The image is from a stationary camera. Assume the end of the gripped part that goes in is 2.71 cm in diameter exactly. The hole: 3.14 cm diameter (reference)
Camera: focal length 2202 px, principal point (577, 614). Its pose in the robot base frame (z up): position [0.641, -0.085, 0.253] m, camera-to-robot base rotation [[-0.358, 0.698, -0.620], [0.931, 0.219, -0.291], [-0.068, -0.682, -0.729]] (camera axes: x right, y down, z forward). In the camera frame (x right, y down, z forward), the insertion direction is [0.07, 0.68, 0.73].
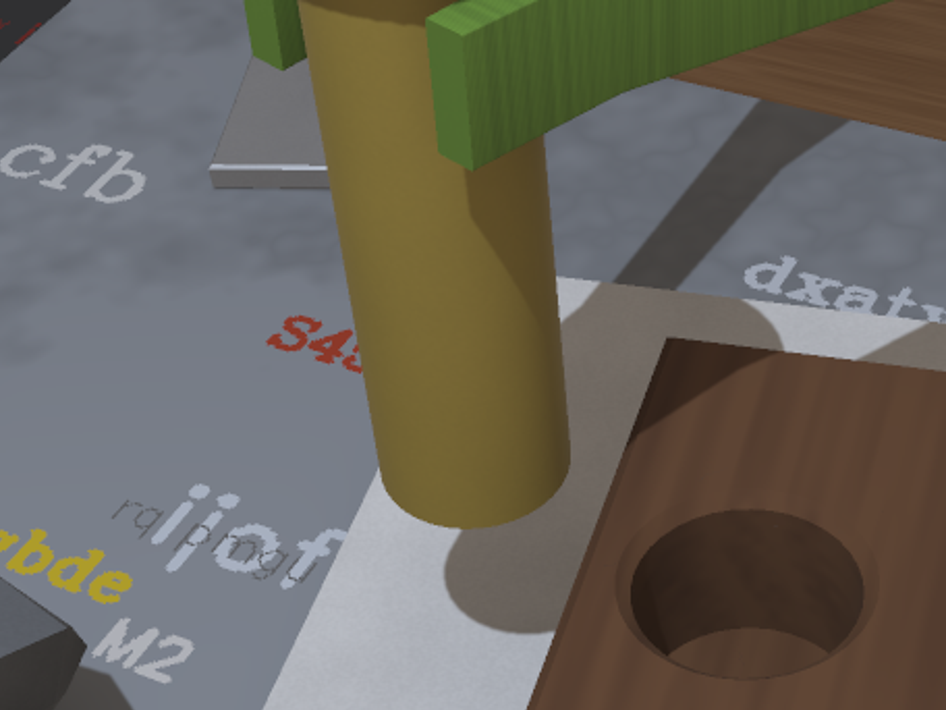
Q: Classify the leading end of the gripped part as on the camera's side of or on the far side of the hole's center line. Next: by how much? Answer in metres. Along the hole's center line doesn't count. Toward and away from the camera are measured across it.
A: 0.0254 m to the far side
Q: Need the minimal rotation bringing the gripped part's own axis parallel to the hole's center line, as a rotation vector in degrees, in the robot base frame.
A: [1, -1, 0]
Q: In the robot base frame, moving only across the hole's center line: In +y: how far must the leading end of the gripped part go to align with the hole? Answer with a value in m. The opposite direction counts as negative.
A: 0.0430
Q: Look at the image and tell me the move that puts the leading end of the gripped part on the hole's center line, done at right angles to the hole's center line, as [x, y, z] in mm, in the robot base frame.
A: [8.9, 43.0, 0.0]
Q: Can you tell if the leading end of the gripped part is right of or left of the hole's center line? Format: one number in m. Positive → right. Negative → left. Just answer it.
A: -0.0358
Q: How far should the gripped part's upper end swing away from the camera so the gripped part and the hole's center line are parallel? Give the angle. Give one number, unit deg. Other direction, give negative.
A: 1
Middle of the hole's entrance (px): (746, 580)
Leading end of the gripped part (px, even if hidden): (476, 470)
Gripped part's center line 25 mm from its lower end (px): (459, 336)
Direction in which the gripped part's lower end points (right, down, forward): [0.06, 0.67, 0.74]
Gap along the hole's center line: 0.0004 m
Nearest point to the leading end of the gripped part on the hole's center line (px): (746, 578)
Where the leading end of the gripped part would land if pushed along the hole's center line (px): (477, 472)
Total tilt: 1°
